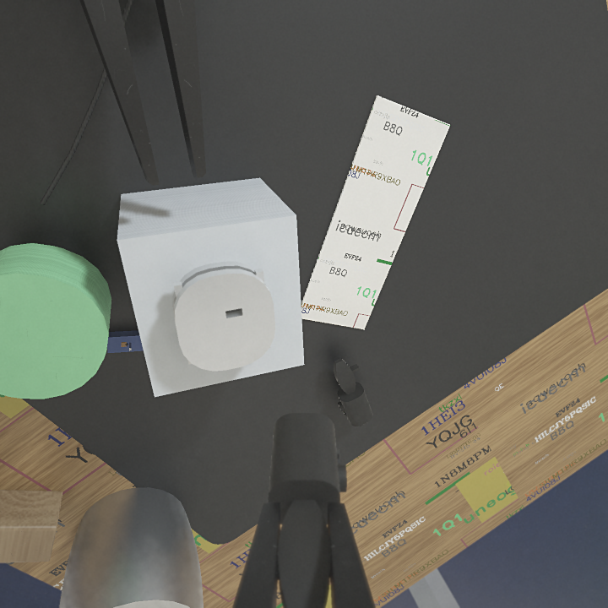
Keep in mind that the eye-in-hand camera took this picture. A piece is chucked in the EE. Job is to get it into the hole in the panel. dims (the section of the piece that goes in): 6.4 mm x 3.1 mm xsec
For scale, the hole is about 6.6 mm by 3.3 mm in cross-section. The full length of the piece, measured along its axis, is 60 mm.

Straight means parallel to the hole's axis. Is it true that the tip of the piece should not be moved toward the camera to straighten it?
No
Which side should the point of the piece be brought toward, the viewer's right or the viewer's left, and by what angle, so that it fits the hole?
The viewer's left, 16°
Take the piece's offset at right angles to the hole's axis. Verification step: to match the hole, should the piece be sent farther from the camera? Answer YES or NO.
NO
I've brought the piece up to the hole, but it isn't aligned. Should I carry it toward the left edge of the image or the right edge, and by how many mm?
The left edge, 8.1 mm
